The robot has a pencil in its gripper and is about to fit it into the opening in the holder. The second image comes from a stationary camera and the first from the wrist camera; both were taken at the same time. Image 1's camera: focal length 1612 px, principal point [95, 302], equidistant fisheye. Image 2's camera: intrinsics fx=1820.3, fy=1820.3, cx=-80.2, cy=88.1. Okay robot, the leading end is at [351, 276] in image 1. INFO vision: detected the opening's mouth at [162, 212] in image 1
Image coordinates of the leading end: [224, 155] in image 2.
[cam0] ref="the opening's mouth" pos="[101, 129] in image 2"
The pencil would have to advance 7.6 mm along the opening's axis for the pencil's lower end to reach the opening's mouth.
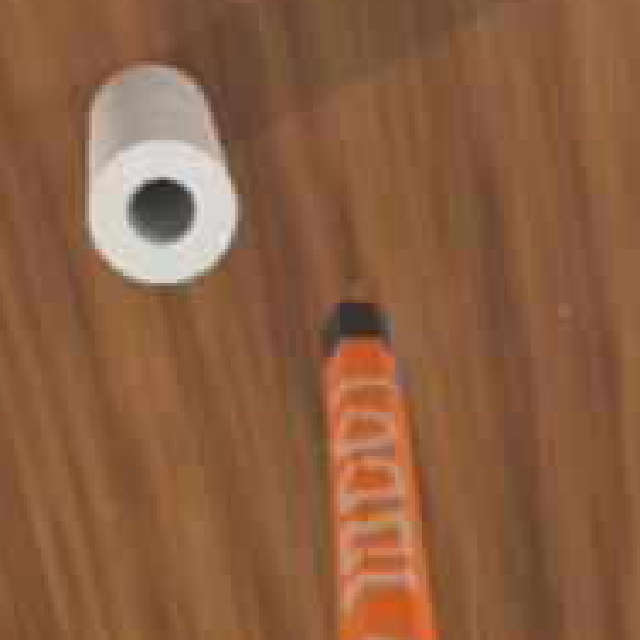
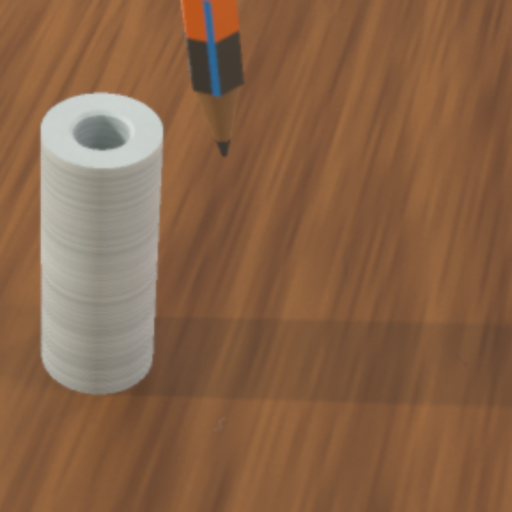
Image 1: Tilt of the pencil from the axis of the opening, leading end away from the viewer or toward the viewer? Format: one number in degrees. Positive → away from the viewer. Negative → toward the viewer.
-4
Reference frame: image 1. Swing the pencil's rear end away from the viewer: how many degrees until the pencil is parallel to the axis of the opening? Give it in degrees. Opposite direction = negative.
-4
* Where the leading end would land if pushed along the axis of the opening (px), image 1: [341, 255]
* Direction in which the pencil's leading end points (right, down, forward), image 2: [0.18, 0.77, 0.62]
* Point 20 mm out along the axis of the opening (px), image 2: [104, 12]
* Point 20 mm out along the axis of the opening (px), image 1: [170, 268]
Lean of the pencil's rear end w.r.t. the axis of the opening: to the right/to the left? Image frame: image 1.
Left
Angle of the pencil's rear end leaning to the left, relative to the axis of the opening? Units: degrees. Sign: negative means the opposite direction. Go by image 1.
7
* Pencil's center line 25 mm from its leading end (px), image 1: [362, 383]
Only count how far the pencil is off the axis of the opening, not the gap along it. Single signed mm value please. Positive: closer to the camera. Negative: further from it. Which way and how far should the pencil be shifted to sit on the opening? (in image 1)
11.4
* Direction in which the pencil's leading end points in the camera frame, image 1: [0.10, -0.43, 0.90]
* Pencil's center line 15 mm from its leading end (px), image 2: [215, 66]
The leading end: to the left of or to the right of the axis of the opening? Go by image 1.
Right
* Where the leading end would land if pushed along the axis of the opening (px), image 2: [221, 199]
